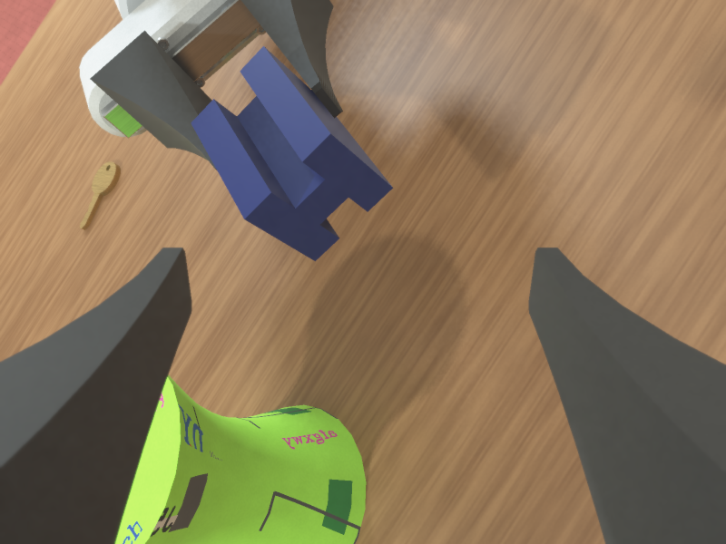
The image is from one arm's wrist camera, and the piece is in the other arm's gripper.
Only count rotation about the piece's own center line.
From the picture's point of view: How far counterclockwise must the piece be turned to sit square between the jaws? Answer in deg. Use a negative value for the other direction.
-7.1
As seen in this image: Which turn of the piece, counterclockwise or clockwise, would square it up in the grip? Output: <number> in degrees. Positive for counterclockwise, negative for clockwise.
-7.1
